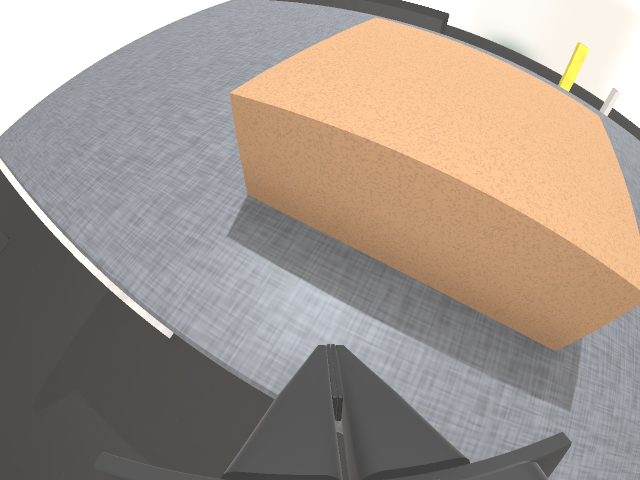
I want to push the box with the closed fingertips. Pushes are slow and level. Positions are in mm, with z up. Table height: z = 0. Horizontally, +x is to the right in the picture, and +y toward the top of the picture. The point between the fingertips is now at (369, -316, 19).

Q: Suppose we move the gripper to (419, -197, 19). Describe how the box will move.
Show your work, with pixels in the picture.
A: The push goes from (330, 355) to (404, 161).
In the picture, it goes mostly up.
The center of mass is at (464, 138). Projected to the push's height, it's at (455, 158).
The push's line passes left of the center of mass.
Pushing up, left of the center of mass, turns it clockwise.
Answer: It slides, and turns clockwise by about 10° (seen from above).
